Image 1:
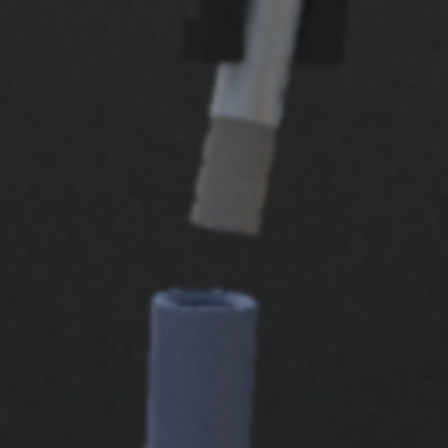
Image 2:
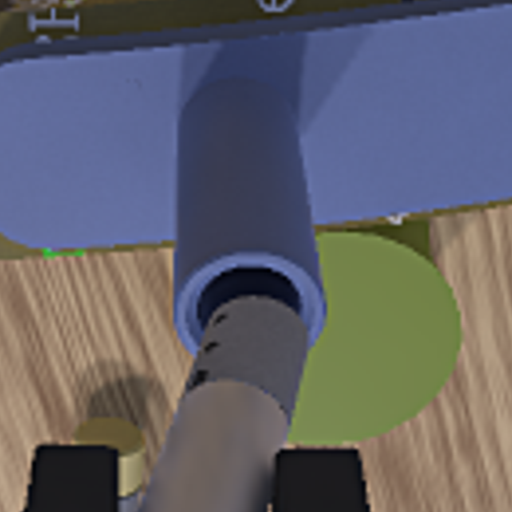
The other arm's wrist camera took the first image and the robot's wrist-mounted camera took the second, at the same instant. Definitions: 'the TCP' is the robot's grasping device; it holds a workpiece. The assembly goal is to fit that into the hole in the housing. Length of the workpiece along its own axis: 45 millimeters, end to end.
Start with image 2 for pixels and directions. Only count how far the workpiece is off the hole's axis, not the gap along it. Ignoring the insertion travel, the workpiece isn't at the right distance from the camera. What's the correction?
Move it farther from the camera.

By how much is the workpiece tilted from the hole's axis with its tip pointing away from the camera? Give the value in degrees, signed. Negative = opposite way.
1

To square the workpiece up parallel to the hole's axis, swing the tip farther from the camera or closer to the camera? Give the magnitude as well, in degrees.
1 degree closer
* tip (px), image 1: (223, 228)
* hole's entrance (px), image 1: (204, 299)
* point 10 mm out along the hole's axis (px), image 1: (207, 237)
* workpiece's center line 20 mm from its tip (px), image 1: (248, 100)
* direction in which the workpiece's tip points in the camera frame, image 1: [-0.19, 0.98, 0.10]
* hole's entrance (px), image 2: (249, 314)
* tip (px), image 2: (257, 337)
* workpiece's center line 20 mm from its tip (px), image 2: (225, 445)
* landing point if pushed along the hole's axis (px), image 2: (253, 282)
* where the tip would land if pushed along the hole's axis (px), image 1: (220, 304)
